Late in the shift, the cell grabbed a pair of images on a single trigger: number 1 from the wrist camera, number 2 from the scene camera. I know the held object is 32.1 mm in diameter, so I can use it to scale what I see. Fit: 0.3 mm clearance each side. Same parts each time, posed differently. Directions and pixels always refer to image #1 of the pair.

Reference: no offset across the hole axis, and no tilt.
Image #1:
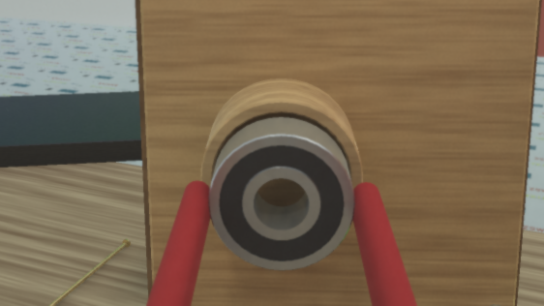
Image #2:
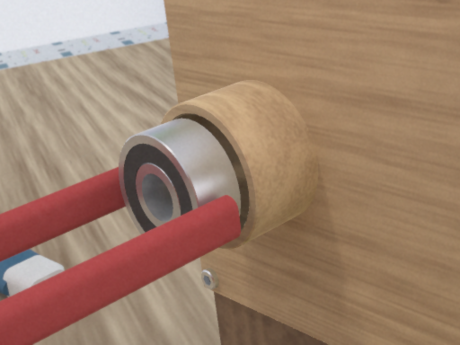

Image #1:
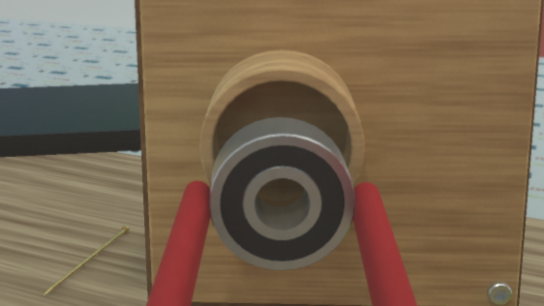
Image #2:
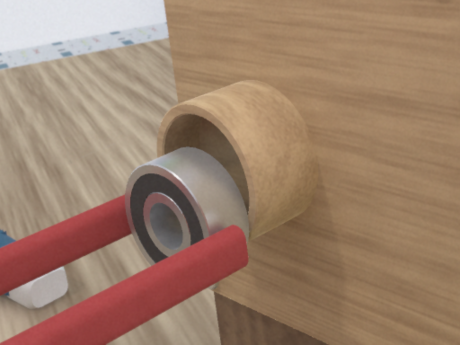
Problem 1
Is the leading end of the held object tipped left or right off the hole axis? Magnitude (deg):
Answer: Left, 2.9°
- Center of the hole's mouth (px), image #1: (281, 149)

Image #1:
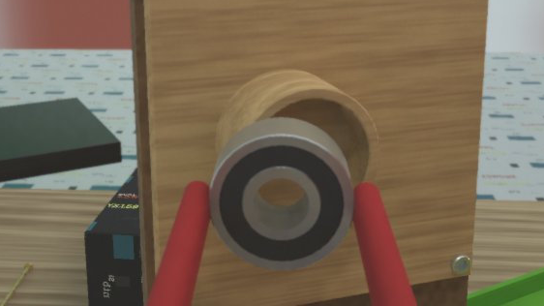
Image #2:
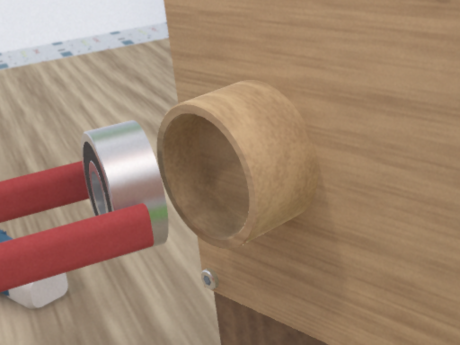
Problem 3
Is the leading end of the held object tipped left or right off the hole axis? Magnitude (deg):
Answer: Right, 19.4°
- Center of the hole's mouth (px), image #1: (310, 162)
